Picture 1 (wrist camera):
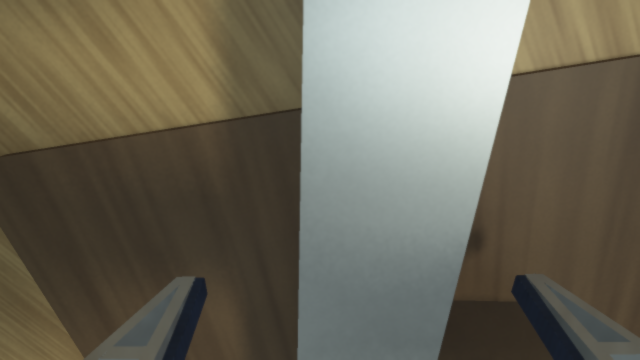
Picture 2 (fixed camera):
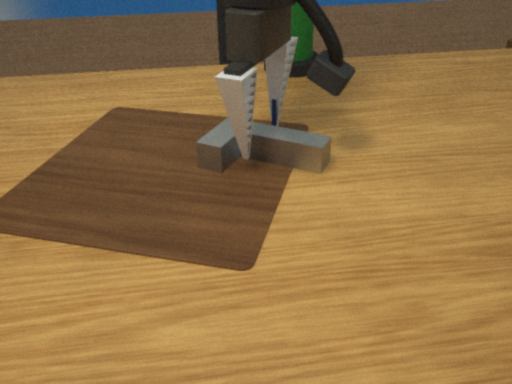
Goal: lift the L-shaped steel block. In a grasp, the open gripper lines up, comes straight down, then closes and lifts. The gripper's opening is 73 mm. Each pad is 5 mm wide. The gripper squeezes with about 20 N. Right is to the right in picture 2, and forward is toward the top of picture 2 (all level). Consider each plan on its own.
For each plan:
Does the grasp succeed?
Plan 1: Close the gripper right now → Yes.
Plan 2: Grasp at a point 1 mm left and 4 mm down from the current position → Yes.
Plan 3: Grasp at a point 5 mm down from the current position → Yes.
